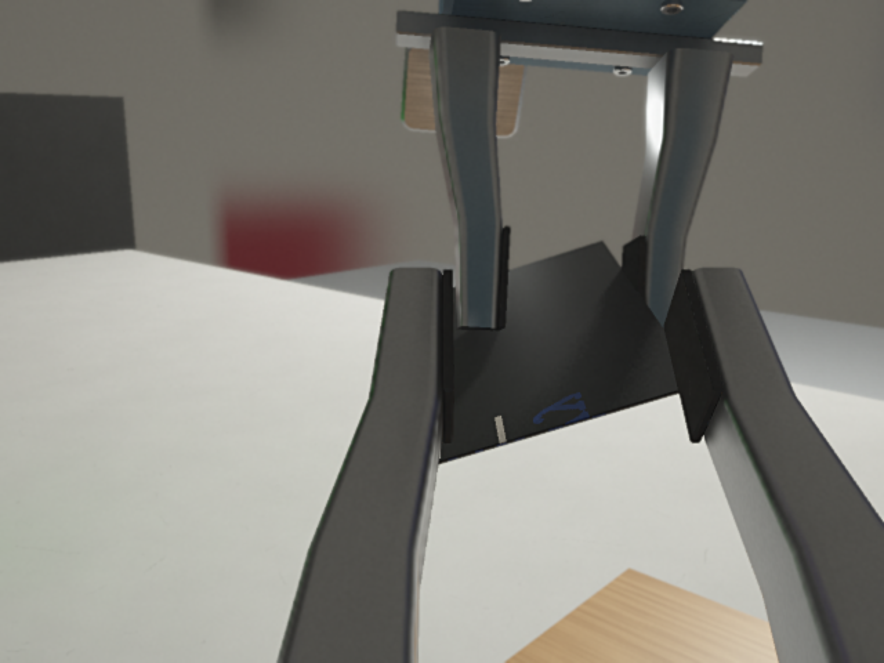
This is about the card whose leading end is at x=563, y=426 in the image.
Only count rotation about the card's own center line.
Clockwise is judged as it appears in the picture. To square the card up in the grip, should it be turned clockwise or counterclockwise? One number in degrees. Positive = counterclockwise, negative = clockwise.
-23

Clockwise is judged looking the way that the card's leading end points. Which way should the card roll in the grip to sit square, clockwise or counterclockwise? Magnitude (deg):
Counterclockwise, 23°
